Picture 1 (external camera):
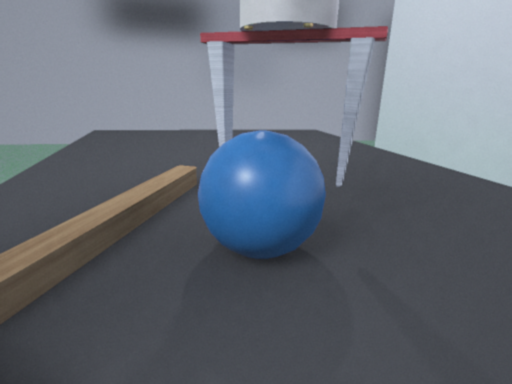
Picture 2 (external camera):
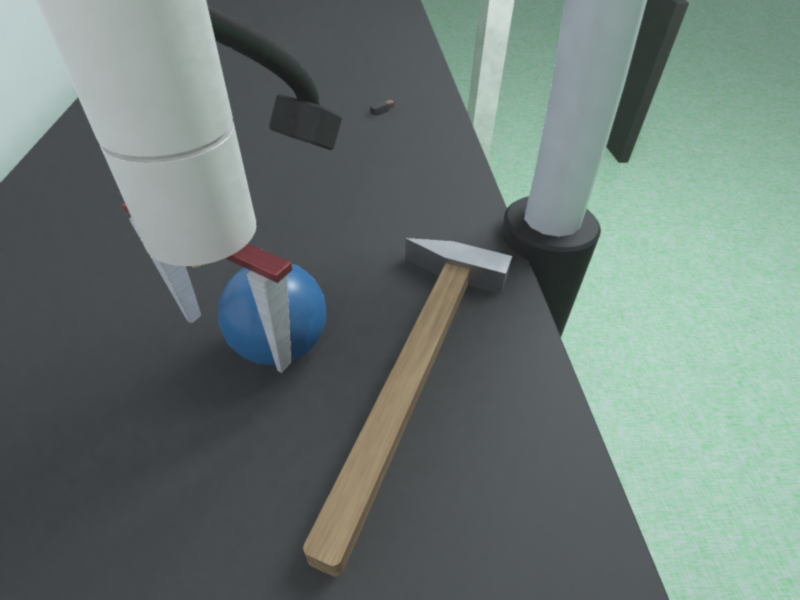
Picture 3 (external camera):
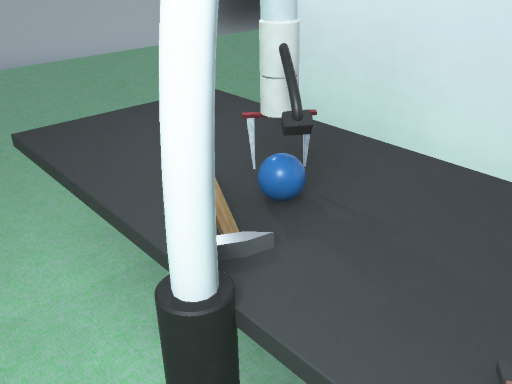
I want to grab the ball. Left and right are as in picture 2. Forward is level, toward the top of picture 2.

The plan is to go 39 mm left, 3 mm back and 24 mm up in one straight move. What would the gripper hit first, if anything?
Nothing
